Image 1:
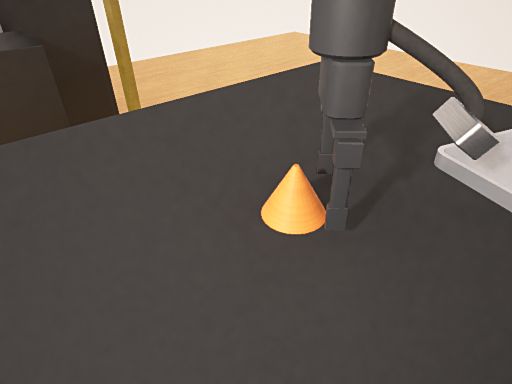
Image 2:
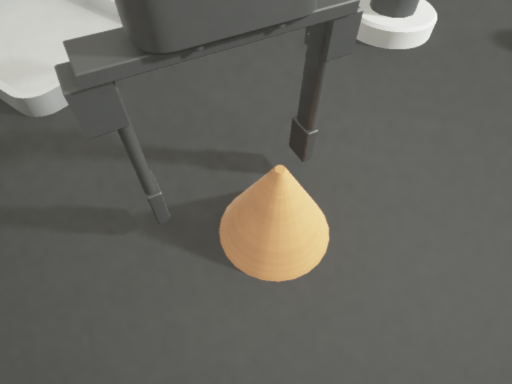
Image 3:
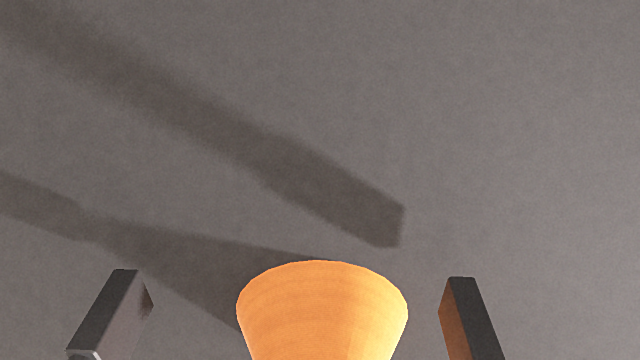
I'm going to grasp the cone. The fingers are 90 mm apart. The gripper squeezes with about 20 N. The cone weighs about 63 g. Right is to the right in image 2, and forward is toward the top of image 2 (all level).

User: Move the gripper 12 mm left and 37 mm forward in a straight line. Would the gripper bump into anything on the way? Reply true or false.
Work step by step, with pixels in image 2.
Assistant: Path of the gripper's tip: (235, 179) to (219, 137)
Height above the table: 15 mm to 15 mm
Nothing is in the way.
Answer: false
